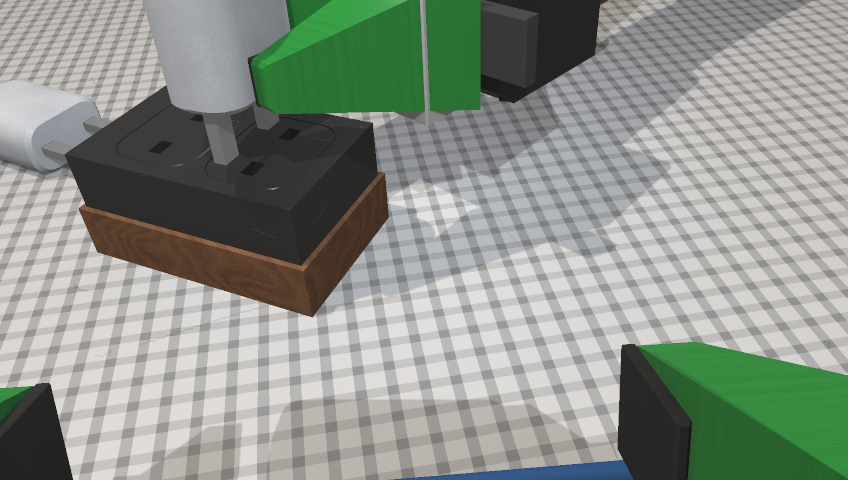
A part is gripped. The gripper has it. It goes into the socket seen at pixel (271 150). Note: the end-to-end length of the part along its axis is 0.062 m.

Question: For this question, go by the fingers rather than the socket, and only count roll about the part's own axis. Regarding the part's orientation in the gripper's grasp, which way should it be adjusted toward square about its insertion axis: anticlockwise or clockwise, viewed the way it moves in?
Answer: Clockwise
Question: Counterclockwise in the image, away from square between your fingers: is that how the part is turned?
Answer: Yes
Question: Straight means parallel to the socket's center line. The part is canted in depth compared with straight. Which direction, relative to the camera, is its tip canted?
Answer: Toward the camera
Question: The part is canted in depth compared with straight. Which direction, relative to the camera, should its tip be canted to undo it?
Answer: Away from the camera
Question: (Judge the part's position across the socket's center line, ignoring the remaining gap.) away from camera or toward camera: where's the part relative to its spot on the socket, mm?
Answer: toward camera, 14.7 mm
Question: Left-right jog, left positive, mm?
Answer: -6.4 mm
